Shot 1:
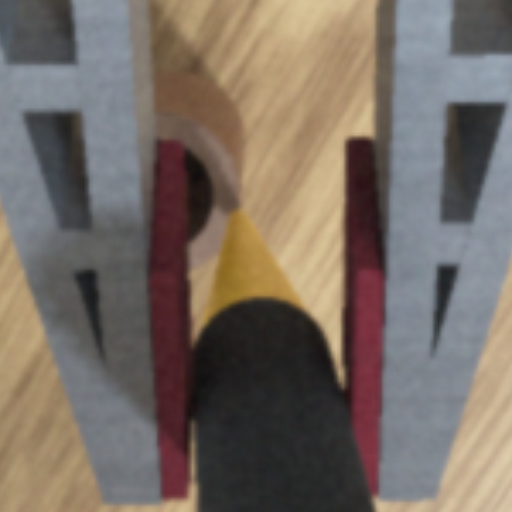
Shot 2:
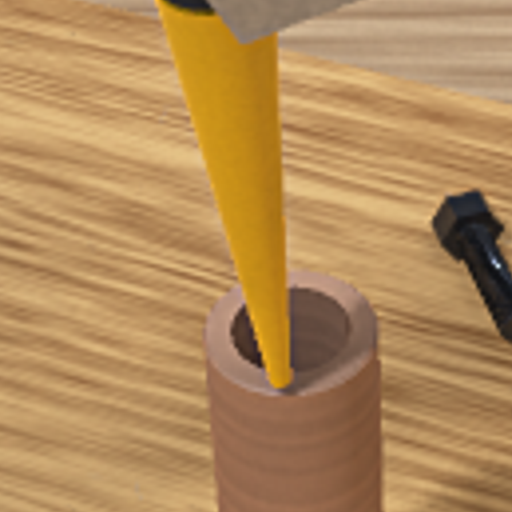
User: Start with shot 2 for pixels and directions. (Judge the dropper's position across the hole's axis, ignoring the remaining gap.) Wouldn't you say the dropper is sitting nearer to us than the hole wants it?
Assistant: Yes

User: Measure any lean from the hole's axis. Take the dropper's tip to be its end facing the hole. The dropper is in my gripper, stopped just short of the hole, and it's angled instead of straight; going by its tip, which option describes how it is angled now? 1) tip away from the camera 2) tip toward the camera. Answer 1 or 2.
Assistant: 1

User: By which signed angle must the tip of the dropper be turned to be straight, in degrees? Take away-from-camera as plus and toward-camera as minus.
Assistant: -3.0°

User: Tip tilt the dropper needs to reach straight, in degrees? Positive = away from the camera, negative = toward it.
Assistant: -3.0°

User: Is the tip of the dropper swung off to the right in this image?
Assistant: Yes.

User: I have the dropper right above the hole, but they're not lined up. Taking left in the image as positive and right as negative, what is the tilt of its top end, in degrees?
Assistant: 4.0°

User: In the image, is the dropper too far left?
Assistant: Yes
